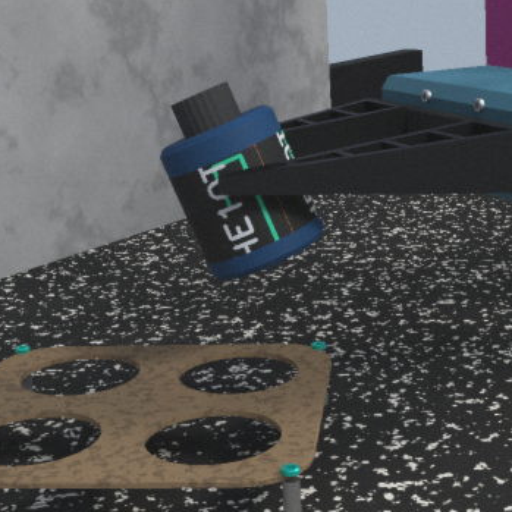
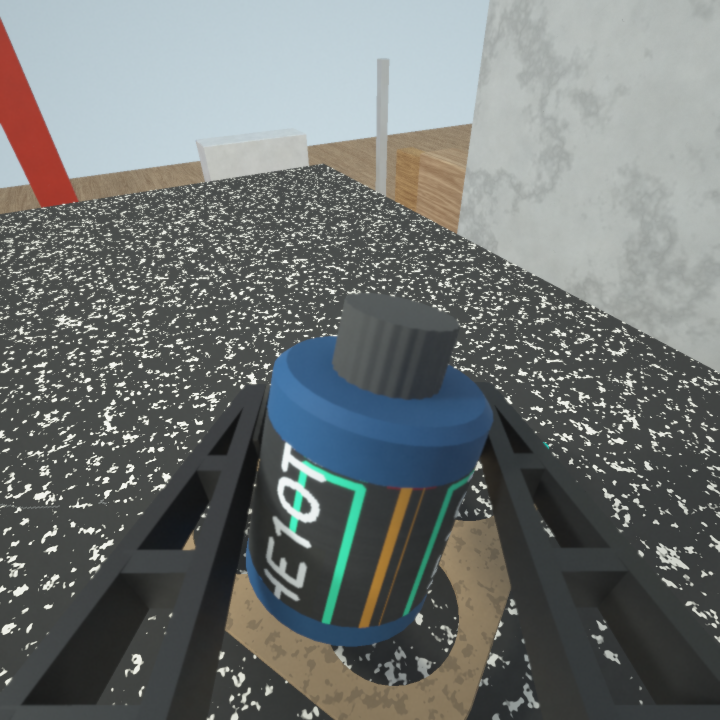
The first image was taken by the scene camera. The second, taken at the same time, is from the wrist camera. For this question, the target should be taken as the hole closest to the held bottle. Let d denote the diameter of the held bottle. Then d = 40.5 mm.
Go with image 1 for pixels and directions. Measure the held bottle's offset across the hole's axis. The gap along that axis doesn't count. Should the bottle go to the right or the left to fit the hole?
It should go to the left.
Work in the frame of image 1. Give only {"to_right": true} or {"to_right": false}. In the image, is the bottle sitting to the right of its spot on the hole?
{"to_right": true}
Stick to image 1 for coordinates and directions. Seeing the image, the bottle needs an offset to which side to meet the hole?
The left
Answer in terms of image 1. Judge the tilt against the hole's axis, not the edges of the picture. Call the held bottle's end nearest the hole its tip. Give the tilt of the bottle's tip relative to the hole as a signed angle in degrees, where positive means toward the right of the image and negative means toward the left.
+21°
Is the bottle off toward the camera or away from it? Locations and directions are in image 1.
toward
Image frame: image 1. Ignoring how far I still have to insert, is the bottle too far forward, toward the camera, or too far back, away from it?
It's too far forward.
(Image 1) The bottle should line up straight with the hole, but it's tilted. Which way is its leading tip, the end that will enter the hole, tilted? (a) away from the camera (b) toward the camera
b
